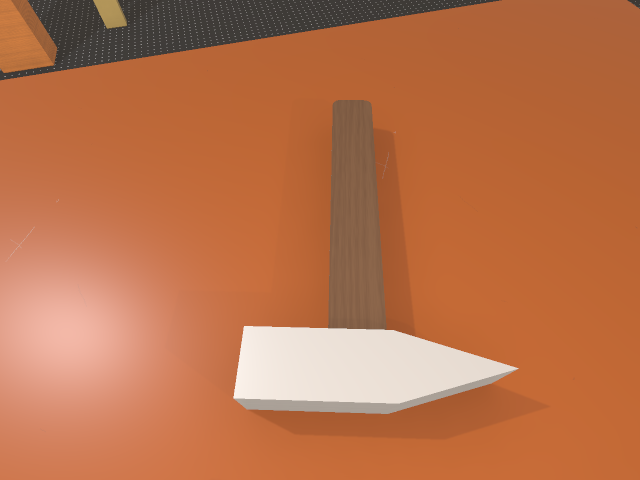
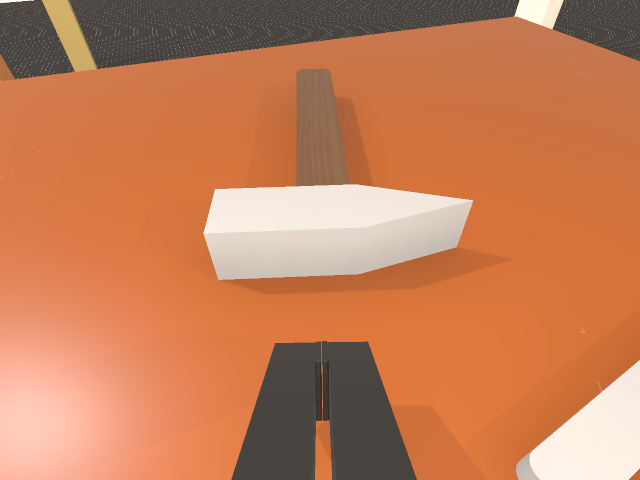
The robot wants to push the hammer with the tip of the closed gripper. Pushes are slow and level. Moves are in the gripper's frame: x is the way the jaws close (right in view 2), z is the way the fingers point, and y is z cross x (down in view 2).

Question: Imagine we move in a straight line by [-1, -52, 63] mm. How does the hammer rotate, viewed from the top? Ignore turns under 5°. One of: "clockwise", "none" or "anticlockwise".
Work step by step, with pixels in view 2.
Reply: The push goes from [321, 367] to [318, 207].
In view 2, it goes mostly up.
The center of mass is at [317, 219]. Projected to the push's height, it's at [316, 208].
The push's line passes through the center of mass.
Pushing up, through the center of mass, slides it with almost no turn.
Answer: none

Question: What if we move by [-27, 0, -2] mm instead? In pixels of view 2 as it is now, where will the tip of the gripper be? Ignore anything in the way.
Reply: [238, 372]
